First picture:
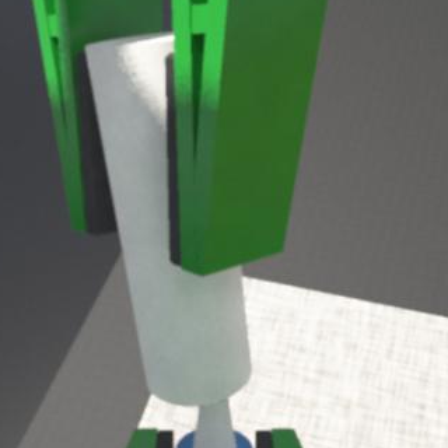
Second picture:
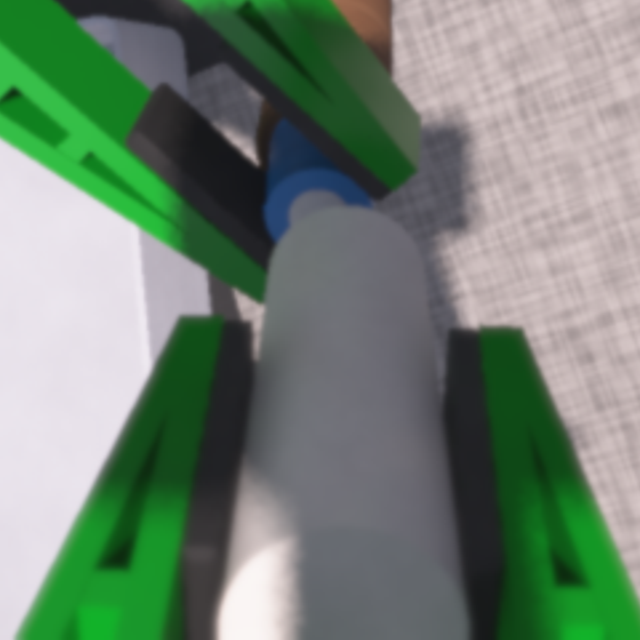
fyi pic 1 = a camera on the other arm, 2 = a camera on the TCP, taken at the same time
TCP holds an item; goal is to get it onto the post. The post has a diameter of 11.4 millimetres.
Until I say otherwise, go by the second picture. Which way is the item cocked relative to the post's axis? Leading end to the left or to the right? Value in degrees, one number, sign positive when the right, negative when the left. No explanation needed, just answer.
-1
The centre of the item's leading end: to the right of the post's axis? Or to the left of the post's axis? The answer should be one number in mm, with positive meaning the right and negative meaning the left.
2.9
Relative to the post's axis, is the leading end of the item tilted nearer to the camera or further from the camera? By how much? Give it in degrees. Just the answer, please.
further, 8°
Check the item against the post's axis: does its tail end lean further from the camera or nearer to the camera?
nearer
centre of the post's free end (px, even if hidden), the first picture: (214, 391)
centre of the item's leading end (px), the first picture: (199, 375)
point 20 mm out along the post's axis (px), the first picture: (214, 241)
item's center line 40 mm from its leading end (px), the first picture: (153, 59)
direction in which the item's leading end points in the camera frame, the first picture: [0.11, 0.92, 0.38]
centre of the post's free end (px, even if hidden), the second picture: (314, 267)
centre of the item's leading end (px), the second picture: (346, 276)
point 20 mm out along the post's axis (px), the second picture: (301, 424)
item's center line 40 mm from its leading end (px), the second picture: (344, 605)
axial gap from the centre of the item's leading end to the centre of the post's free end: 1.1 mm
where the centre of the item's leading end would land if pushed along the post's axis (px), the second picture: (347, 269)
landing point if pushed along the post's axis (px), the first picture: (199, 383)
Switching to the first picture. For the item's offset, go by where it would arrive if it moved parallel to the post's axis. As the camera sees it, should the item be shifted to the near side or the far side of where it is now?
the near side
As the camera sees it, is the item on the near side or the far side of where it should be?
the far side
